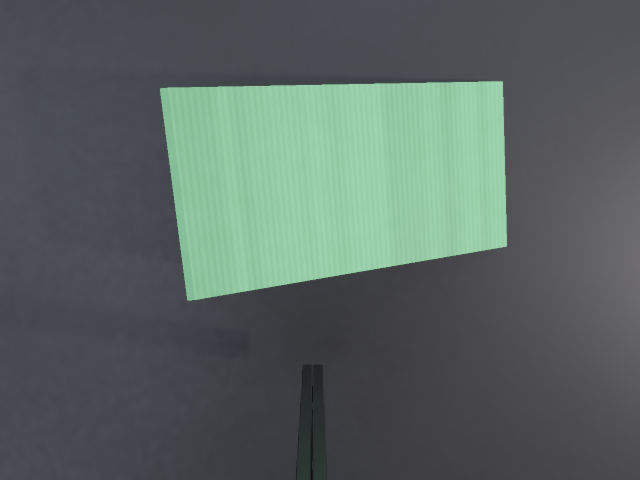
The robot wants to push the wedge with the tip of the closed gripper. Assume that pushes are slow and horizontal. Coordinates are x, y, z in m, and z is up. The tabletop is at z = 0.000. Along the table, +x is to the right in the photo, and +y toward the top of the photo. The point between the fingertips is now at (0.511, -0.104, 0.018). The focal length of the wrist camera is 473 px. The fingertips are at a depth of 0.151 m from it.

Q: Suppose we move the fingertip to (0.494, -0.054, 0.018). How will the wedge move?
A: It slides, and turns clockwise by about 20° (seen from above).
